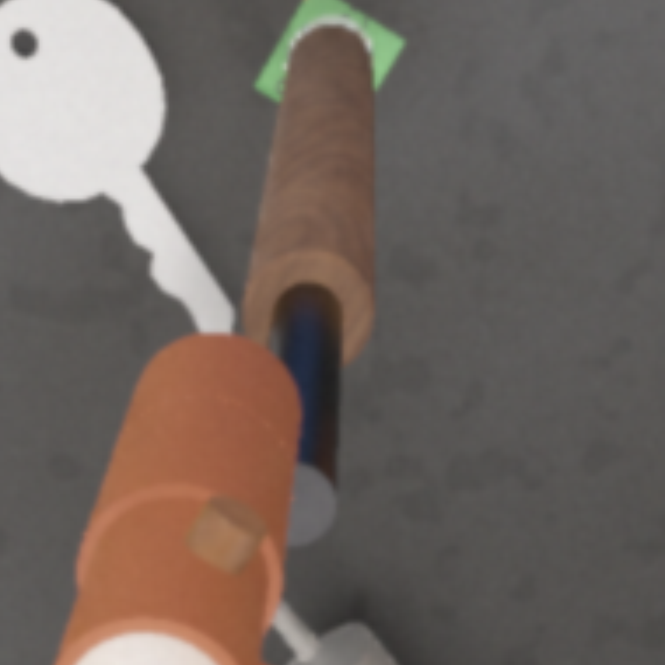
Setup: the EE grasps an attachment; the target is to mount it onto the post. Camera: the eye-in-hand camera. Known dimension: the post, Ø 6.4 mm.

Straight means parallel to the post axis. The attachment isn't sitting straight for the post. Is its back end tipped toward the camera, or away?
Toward
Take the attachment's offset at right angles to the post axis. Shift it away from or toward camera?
Away
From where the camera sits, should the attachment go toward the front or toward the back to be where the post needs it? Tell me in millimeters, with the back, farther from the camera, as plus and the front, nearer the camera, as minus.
+7 mm
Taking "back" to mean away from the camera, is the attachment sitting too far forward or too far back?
too far forward
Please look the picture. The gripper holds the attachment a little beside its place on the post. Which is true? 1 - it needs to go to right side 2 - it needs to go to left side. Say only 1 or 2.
1
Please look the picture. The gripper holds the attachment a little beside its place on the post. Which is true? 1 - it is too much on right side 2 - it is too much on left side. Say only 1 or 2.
2
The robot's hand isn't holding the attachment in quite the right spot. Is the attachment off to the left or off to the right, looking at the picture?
It's off to the left.
